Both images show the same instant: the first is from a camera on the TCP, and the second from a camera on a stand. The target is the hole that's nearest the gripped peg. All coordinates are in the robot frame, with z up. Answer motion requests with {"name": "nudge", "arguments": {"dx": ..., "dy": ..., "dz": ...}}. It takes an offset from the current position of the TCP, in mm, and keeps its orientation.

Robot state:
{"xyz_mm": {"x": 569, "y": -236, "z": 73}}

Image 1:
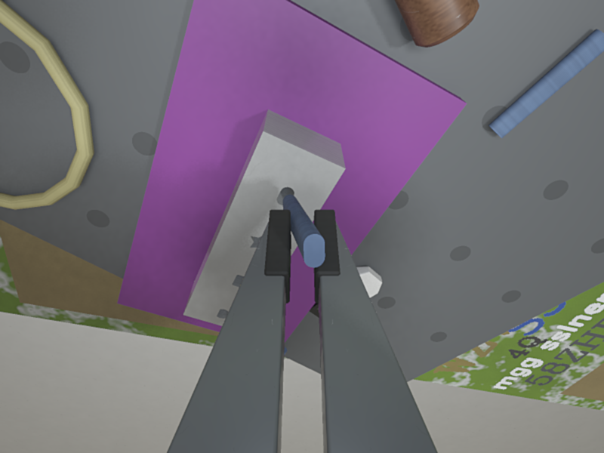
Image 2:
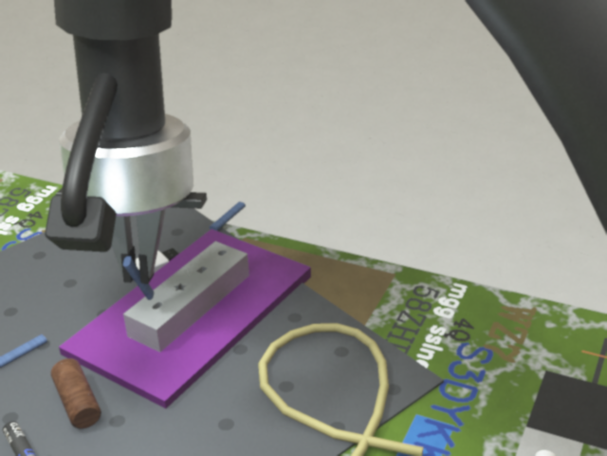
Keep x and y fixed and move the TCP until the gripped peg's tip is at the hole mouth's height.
{"name": "nudge", "arguments": {"dx": 0, "dy": 0, "dz": -12}}
